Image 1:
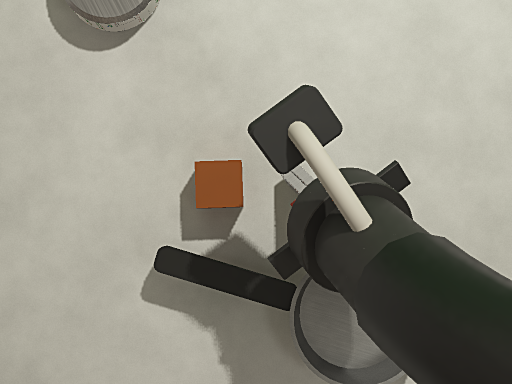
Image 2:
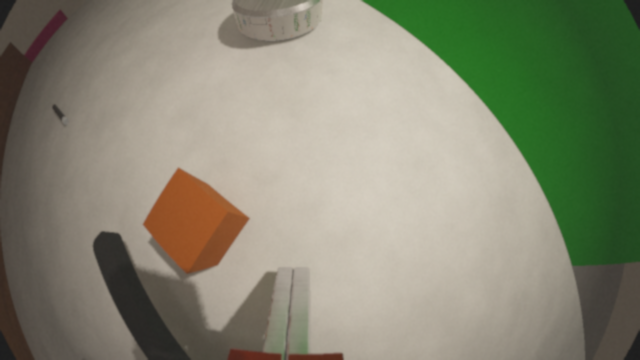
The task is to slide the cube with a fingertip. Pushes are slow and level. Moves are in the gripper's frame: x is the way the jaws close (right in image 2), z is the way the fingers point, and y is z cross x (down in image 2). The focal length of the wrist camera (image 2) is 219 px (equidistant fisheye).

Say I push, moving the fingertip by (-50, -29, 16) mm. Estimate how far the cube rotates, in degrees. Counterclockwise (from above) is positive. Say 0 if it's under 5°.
29

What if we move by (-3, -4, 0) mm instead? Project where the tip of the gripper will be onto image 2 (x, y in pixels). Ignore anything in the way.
(288, 269)

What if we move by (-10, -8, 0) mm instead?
(274, 264)
